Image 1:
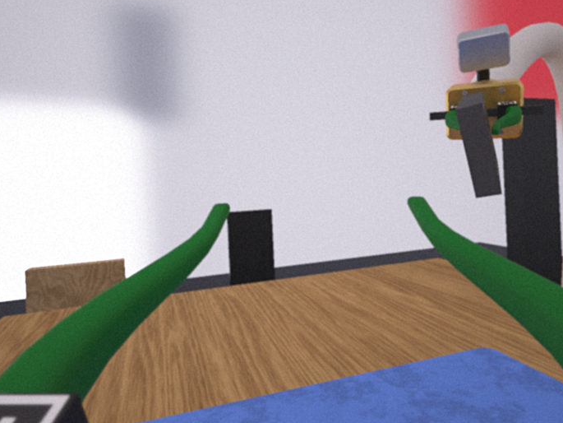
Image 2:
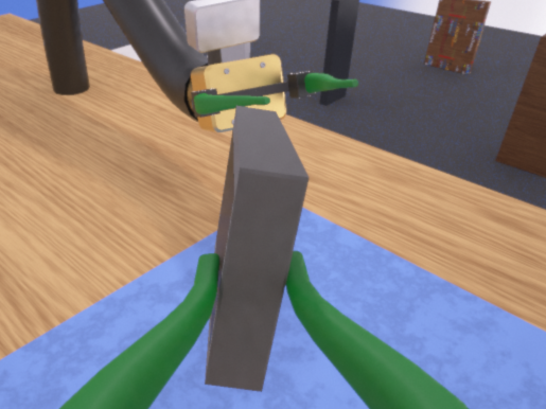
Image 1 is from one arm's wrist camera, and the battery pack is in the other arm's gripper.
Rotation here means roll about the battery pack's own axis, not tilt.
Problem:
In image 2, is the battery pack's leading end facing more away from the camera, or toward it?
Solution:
Away

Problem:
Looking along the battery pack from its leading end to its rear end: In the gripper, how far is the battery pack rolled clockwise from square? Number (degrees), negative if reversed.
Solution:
-11

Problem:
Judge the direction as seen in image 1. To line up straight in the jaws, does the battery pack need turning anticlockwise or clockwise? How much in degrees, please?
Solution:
Clockwise, 11°

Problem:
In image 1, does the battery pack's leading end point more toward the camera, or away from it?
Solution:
Toward
